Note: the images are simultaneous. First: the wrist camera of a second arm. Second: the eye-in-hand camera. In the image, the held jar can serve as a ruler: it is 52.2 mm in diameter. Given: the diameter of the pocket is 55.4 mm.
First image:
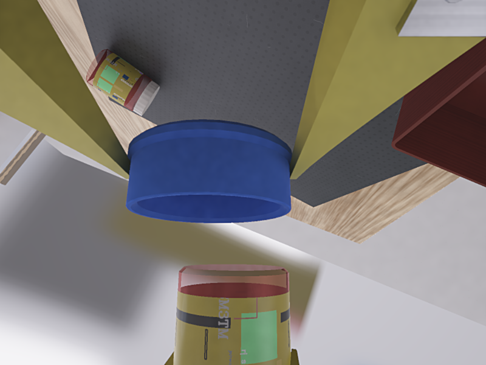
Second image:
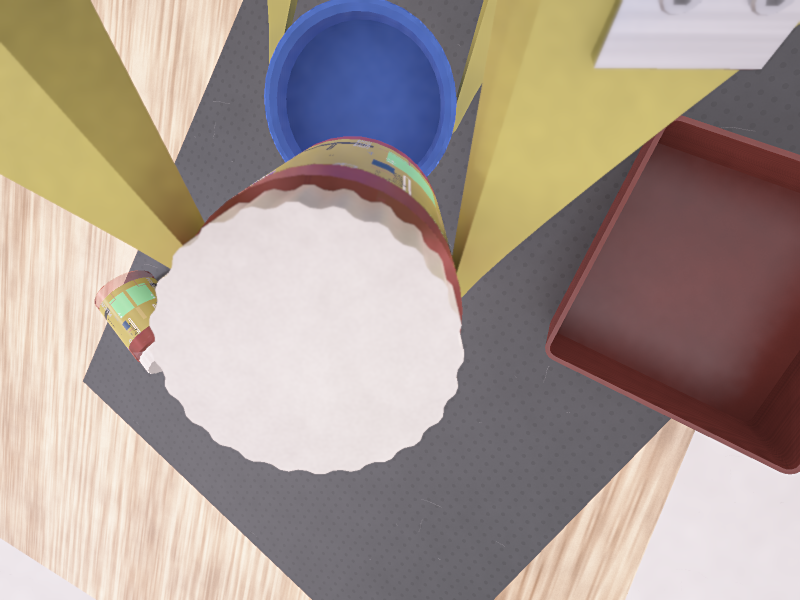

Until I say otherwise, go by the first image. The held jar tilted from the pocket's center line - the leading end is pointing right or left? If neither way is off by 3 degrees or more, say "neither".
neither

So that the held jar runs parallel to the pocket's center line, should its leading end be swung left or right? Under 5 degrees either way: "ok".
ok

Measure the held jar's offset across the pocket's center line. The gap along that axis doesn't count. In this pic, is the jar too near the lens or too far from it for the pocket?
Too far

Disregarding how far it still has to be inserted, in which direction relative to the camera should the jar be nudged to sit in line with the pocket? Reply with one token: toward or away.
toward

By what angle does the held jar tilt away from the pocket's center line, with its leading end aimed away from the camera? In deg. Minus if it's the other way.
-3
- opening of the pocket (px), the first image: (210, 212)
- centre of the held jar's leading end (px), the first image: (234, 266)
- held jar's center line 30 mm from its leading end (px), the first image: (233, 334)
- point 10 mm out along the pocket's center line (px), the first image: (210, 238)
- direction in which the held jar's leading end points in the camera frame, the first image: [0.01, -0.97, 0.23]
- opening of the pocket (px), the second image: (360, 107)
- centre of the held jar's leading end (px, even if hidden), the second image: (355, 223)
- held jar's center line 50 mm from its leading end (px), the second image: (333, 286)
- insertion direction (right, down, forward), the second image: [-0.01, -0.37, 0.93]
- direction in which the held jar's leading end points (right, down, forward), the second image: [0.01, -0.42, 0.91]
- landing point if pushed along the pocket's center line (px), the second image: (360, 210)
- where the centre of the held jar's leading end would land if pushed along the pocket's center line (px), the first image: (234, 223)

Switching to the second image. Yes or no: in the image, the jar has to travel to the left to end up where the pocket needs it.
No
